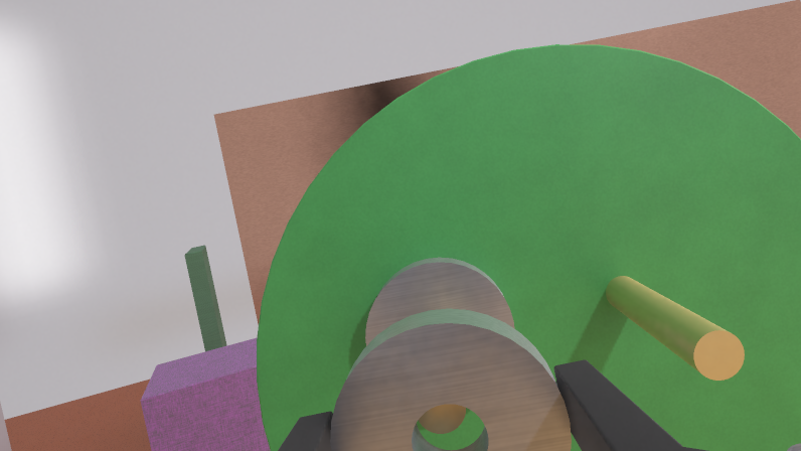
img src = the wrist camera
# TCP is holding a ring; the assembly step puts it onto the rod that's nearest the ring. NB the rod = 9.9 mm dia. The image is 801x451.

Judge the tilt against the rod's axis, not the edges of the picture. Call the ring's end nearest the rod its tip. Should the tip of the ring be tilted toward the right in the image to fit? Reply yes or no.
no

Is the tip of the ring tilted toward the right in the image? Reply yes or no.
yes

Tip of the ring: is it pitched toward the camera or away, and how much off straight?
Toward, 2°

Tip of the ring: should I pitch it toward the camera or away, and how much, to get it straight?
Away, 2°

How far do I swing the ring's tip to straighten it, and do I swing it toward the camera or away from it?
2°, away from the camera

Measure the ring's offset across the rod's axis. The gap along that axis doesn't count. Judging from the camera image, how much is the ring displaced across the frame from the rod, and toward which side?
1.9 mm toward the right

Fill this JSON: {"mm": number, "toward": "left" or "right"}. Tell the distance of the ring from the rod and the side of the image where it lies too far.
{"mm": 1.9, "toward": "right"}

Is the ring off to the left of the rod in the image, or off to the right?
It's off to the right.
